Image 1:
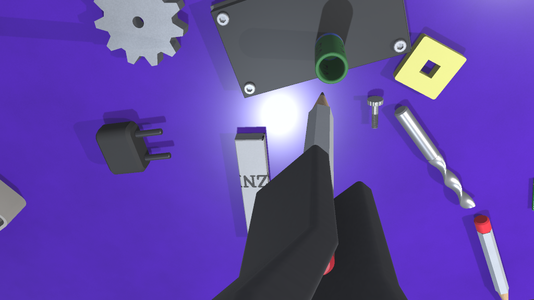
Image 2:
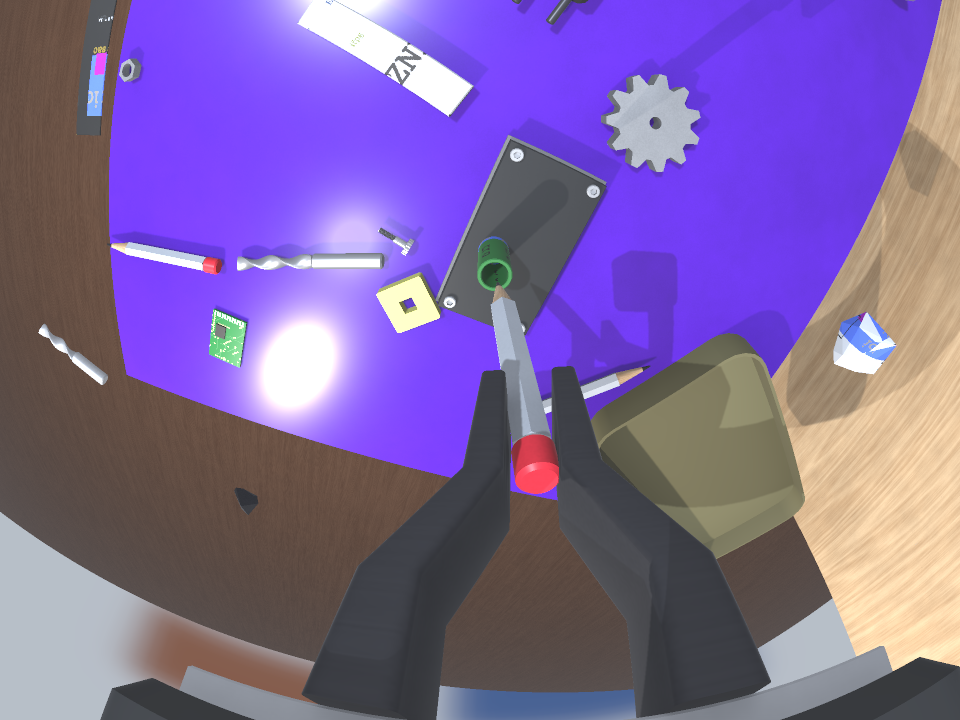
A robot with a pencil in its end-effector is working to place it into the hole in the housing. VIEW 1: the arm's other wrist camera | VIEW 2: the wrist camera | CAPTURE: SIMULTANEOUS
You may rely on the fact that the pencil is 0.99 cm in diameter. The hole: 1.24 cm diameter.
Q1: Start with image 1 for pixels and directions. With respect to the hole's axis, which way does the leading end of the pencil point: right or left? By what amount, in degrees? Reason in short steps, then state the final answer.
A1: Leading end at (322, 93)
30 mm back along its center line: (320, 122)
If it were straight, that would be at (323, 125)
The difference has a component of 3.1 px left
At about 2.68 px/mm, that's 3.1 / 2.68 = 1.2 mm
Its back end leans asin(1.2 / 30) = 2° that way, so its leading end points right
=> 2° right

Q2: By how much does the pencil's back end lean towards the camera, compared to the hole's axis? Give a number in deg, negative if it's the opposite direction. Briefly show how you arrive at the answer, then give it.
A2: Leading end at (322, 93)
30 mm back along its center line: (320, 122)
If it were straight, that would be at (323, 125)
The difference has a component of 3.3 px towards the camera
At about 2.35 px/mm, that's 3.3 / 2.35 = 1.4 mm
Its back end leans asin(1.4 / 30) = 3° that way, so its leading end points away from the camera
=> 3

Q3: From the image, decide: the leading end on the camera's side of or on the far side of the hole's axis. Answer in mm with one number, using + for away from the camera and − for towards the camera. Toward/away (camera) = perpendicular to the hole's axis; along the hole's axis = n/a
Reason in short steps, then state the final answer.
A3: Image 1: leading end at (322, 93), hole at (331, 68)
Image 2: leading end at (497, 283), hole at (494, 275)
Let g be the gap along the axis, d the offset away from image 1's camera, and s the offset to the right in image 1
s ≈ -5.0 mm
In image 1 it looks 9.9 mm out along the axis: 0.35 g + 0.94 d + 0.03 s = 9.9
In image 2 it looks 3.1 mm out along the axis: 0.38 g - 0.56 d + 0.74 s = 3.1
Solving: g = 21.7 mm, d = 2.6 mm
=> 2.6

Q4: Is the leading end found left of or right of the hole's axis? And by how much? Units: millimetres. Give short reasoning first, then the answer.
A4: Leading end at (322, 93), hole at (331, 68)
Gap along the axis ≈ 21.8 mm
Pushed straight in, it lands at (321, 75)
Its miss has a component of 10.5 px left
Scale that way ≈ 2.09 px/mm
Offset = 10.5 / 2.09 = 5.0 mm
=> 5.0 mm left
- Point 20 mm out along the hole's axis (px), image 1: (333, 84)
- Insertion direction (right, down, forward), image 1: [0.10, -0.53, 0.84]
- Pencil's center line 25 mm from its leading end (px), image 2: (503, 310)
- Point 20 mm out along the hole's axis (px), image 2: (495, 293)
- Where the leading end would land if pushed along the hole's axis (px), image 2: (496, 263)

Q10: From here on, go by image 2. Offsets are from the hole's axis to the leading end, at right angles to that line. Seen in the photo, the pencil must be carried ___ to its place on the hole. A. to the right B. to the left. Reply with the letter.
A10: B

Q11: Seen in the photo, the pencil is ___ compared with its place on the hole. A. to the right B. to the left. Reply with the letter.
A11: A
